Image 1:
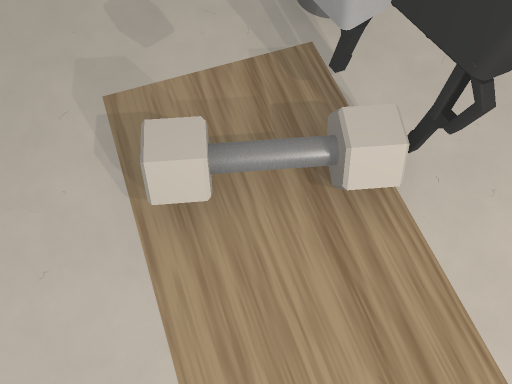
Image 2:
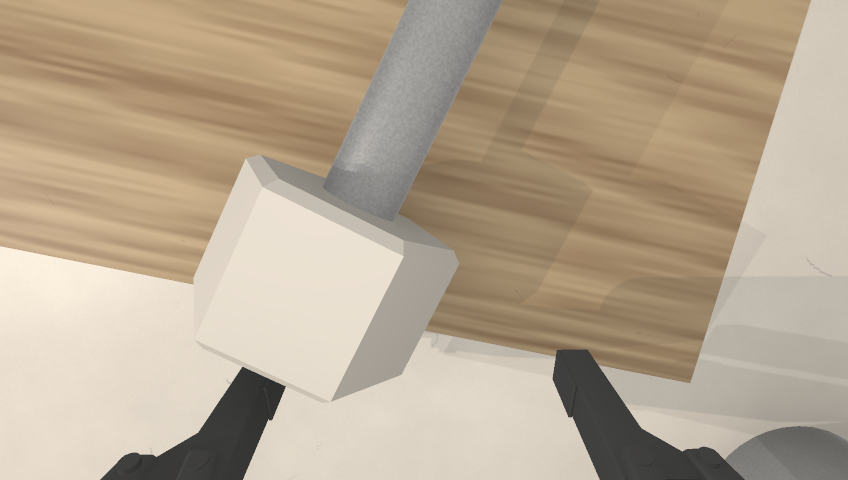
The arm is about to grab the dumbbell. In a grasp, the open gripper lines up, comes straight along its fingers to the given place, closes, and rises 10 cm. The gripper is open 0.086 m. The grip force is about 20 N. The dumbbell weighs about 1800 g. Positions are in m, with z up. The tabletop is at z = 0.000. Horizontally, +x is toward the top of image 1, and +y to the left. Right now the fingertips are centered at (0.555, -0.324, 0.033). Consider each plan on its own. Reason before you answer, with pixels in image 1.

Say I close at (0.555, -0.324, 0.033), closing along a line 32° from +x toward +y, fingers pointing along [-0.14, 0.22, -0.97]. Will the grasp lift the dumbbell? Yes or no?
Open fingertips: (340, 71) and (405, 142)
Their height above the table: 0.033 m
Way in: clear.
The fingers overlap it by 0.019 m from their tips.
They meet a corner or a slope.
That's too steep for friction to hold.
Answer: No

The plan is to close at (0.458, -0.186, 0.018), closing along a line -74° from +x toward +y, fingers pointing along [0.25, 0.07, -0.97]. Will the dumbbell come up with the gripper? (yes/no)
Open fingertips: (145, 231) and (255, 203)
Their height above the table: 0.018 m
Way in: clear.
Between the pads: nothing. They close 0.004 m to the side of it.
Answer: no
